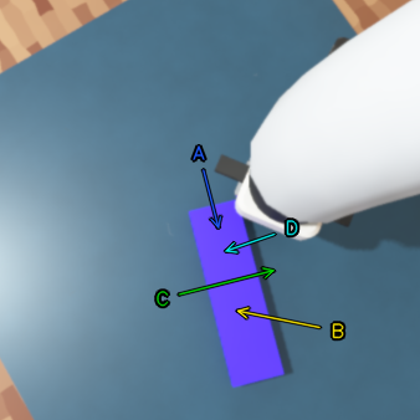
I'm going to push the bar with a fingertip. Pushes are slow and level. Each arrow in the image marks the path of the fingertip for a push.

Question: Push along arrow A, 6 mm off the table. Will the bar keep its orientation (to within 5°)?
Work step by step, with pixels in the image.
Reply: The push goes from (203, 169) to (218, 227).
In the image, it goes mostly down.
The center of mass is at (234, 290).
The push's line passes through the center of mass.
Pushing down, through the center of mass, slides it with almost no turn.
Answer: Yes.
